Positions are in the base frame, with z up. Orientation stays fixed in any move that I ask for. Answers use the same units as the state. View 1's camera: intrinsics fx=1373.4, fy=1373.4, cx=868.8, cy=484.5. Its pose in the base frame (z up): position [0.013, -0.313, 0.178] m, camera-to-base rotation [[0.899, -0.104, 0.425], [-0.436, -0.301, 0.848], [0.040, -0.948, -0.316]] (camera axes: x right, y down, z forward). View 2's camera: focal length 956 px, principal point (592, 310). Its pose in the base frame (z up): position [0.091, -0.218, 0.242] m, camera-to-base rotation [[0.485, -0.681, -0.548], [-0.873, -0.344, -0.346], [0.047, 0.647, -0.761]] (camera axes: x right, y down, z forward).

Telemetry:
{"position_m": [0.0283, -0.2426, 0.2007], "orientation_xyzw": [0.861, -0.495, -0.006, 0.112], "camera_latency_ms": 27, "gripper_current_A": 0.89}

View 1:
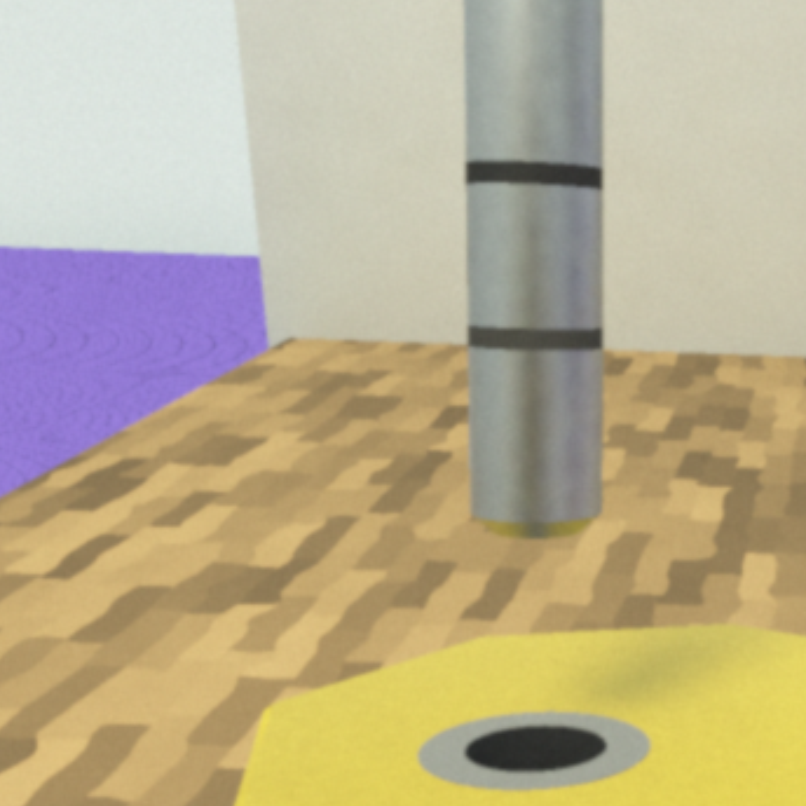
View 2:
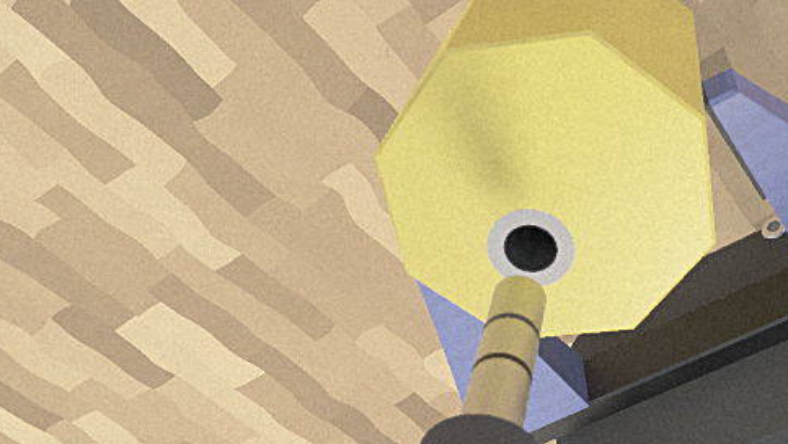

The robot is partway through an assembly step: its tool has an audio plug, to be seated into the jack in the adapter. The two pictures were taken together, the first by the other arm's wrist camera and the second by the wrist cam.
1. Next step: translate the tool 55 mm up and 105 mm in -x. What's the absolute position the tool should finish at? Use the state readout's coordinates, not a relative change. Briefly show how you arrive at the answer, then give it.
Now at [0.0283, -0.2426, 0.2007]
Move by [-0.1050, 0.0000, 0.0550]
x: 0.0283 - 0.1050 = -0.0767
y: -0.2426 + 0.0000 = -0.2426
z: 0.2007 + 0.0550 = 0.2557
So: [-0.0767, -0.2426, 0.2557]

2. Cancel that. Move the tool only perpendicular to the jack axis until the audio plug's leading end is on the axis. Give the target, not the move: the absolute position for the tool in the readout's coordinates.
[0.0282, -0.2426, 0.2007]

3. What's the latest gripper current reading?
0.89 A
